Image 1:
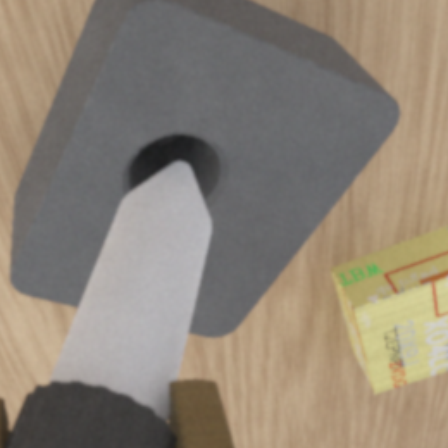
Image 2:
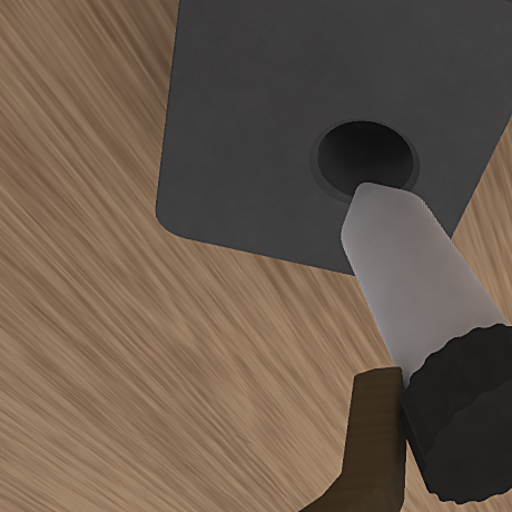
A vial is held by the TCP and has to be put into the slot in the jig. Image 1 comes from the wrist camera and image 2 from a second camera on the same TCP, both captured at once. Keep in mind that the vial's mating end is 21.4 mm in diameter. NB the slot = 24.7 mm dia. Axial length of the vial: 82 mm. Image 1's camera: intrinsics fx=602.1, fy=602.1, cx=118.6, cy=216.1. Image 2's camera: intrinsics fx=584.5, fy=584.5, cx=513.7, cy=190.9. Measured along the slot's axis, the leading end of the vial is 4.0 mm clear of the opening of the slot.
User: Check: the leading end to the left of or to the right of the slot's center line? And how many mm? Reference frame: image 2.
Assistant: 1.3 mm right

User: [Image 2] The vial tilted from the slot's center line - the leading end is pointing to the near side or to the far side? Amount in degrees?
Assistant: 11° to the far side

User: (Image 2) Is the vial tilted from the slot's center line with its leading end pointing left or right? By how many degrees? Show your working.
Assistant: Leading end at [366, 191]
50 mm back along its center line: [433, 310]
If it were straight, that would be at [340, 348]
The difference has a component of 84.4 px right
At about 5.24 px/mm, that's 84.4 / 5.24 = 16.1 mm
Its tail end leans asin(16.1 / 50) = 19° that way, so its leading end points left
So: 19° left

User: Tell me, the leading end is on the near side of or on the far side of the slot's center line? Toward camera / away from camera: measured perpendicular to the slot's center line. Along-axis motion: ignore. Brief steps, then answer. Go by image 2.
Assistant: Image 2: leading end at [366, 191], slot at [365, 165]
Image 1: leading end at [180, 170], slot at [175, 179]
Let g be the gap along the axis, d the offset away from image 2's camera, and s the offset to the right in image 2
s ≈ 1.3 mm
In image 2 it looks 6.6 mm out along the axis: 0.58 g + 0.82 d - 0.01 s = 6.6
In image 1 it looks -1.7 mm out along the axis: 0.59 g - 0.67 d - 0.45 s = -1.7
Solving: g = 4.0 mm, d = 5.2 mm
So: far side
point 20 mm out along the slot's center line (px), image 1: [190, 227]
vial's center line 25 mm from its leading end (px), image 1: [158, 239]
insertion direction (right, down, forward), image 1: [-0.10, -0.61, 0.78]
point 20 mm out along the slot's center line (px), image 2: [356, 214]
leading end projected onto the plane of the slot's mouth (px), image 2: [367, 182]
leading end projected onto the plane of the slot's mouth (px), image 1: [177, 161]
